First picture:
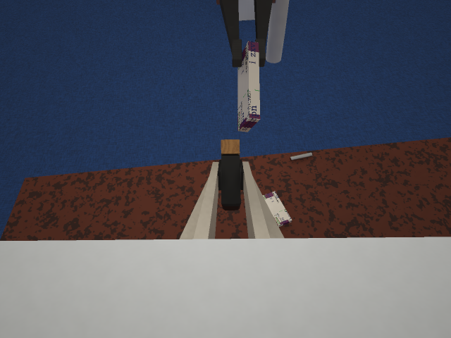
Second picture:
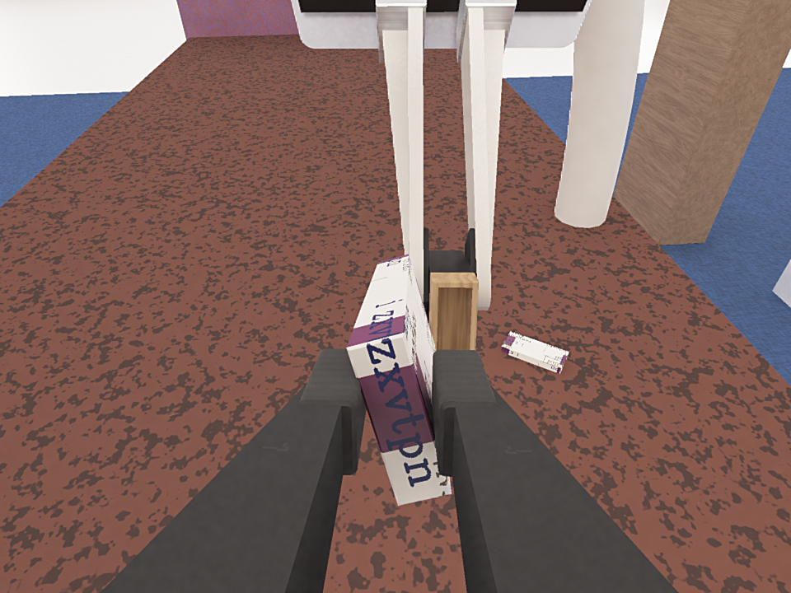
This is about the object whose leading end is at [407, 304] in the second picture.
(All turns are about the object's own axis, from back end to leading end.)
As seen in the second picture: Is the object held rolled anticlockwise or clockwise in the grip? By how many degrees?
16 degrees anticlockwise
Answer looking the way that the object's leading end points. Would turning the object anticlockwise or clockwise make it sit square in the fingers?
clockwise
